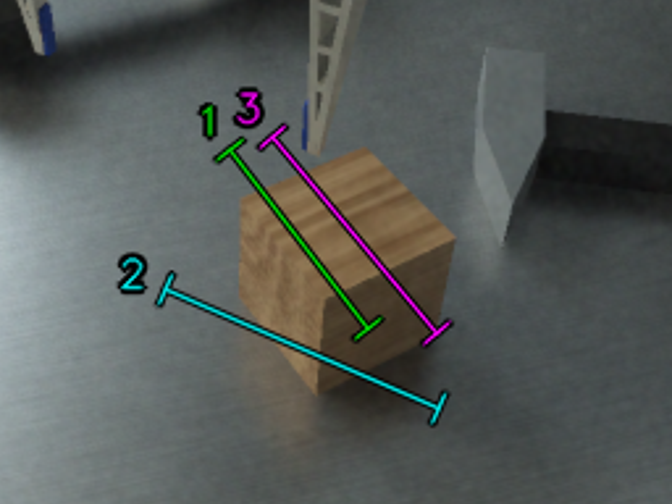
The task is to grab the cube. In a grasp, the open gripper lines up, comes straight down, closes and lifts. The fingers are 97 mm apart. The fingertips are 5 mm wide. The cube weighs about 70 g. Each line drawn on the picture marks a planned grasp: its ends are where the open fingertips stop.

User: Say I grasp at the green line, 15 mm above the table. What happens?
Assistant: A finger hits the cube on the way in.
